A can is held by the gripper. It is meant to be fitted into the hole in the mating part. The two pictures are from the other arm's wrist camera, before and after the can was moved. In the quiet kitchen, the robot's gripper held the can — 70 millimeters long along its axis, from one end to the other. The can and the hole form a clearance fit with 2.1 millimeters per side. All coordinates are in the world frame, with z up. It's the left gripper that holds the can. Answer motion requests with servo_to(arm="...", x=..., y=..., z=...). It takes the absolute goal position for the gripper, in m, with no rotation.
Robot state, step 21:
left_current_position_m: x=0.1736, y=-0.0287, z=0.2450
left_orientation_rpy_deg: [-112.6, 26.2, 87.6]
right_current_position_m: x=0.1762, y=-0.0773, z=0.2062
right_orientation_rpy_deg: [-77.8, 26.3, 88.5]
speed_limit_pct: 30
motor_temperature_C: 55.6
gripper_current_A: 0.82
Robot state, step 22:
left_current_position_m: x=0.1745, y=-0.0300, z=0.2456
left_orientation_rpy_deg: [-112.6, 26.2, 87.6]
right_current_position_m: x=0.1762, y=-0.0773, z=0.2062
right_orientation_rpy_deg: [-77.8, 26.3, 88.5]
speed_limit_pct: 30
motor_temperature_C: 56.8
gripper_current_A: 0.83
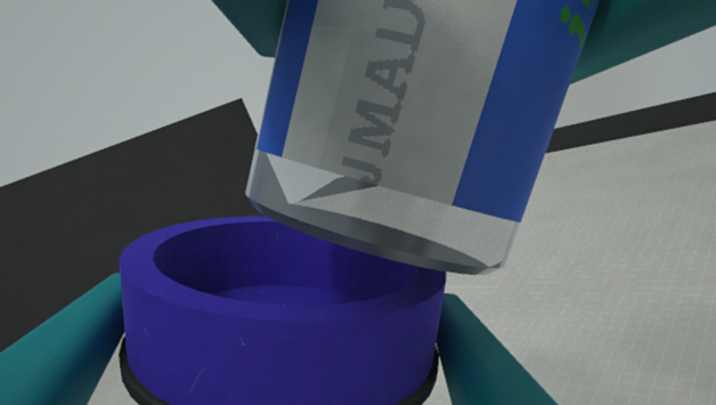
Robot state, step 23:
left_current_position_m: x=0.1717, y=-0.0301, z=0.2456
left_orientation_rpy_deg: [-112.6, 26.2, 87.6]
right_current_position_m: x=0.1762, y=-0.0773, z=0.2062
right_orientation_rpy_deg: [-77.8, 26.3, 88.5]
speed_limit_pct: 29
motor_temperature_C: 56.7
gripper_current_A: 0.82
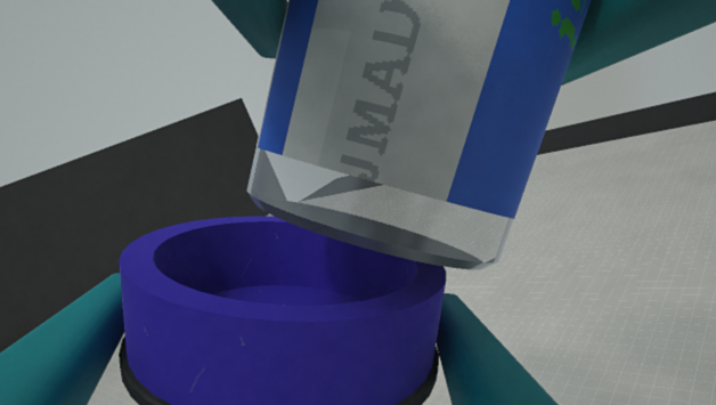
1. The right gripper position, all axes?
x=0.1762, y=-0.0773, z=0.2062
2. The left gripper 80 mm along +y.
servo_to(arm="left", x=0.1717, y=0.0499, z=0.2456)
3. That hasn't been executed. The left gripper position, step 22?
x=0.1745, y=-0.0300, z=0.2456
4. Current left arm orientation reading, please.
[-112.6, 26.2, 87.6]
